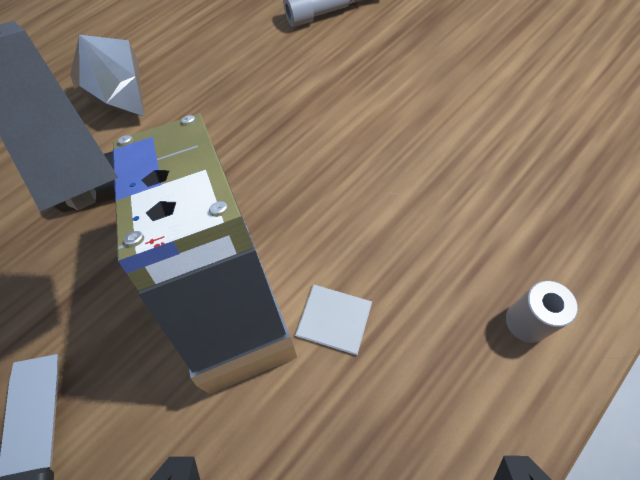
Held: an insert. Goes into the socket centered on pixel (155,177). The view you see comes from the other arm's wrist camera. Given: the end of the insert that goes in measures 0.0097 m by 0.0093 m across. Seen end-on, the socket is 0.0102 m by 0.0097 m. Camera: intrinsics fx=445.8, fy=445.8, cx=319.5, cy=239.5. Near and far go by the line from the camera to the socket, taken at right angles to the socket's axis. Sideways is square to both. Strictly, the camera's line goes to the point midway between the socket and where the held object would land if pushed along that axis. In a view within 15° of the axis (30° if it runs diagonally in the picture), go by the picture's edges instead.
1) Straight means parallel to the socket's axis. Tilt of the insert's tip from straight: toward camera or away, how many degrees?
Toward, 2°

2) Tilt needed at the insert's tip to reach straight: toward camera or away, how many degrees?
Away, 2°

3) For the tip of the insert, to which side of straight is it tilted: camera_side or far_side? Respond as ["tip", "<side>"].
["tip", "camera_side"]

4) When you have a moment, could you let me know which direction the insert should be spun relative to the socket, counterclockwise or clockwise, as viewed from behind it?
Clockwise

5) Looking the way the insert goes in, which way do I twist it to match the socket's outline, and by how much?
Clockwise, 17°

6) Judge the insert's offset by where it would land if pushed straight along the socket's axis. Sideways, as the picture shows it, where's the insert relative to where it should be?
Too far left

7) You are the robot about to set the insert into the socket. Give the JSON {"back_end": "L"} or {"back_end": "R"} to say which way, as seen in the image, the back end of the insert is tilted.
{"back_end": "R"}

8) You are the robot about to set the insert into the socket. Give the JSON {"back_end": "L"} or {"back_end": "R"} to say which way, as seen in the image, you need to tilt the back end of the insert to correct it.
{"back_end": "L"}

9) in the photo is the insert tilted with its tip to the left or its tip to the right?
left
